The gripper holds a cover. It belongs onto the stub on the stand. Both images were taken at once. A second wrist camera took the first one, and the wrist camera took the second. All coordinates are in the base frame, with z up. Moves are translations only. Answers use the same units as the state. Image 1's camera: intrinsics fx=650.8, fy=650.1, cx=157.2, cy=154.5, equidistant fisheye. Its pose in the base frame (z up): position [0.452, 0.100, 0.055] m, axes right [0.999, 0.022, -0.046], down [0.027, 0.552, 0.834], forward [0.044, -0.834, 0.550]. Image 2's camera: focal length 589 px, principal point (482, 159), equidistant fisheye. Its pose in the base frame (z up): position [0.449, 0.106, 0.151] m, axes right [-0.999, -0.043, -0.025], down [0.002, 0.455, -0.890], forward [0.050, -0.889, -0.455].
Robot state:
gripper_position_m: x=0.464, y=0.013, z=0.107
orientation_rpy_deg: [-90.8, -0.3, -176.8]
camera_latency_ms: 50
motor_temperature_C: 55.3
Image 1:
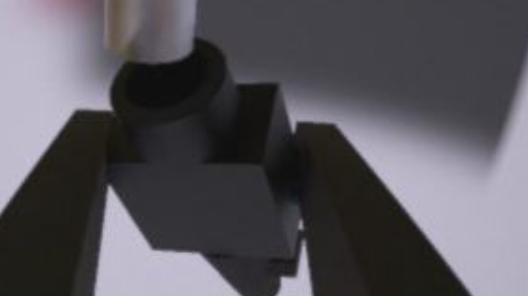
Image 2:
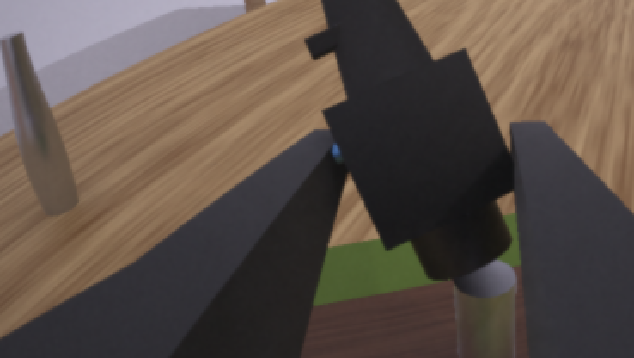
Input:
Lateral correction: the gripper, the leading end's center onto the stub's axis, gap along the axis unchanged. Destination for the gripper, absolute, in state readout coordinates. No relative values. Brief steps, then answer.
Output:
Now at x=0.464, y=0.013, z=0.107
Move by x=-0.002, y=0.000, z=0.000
x: 0.464 - 0.002 = 0.462
y: 0.013 + 0.000 = 0.013
z: 0.107 + 0.000 = 0.107
=> x=0.462, y=0.013, z=0.107
